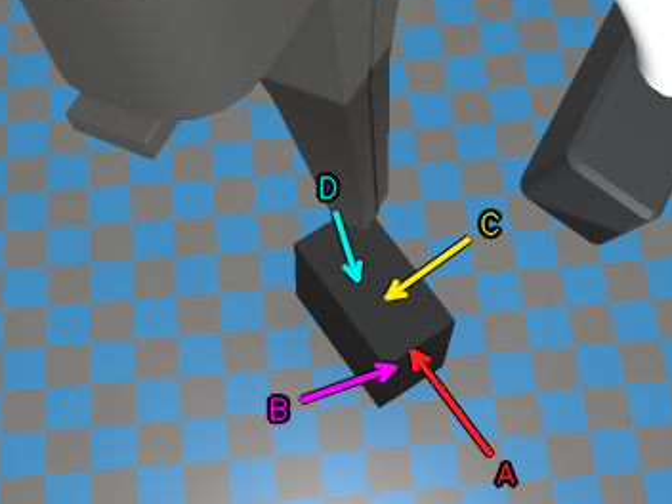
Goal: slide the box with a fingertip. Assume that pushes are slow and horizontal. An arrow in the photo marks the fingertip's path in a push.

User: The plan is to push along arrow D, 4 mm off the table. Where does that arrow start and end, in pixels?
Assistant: From [336, 213] to [356, 279]

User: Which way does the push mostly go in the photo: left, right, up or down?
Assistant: down

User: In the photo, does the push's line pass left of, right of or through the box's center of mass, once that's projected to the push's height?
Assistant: Through it

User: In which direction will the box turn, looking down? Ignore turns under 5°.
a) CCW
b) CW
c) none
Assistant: c
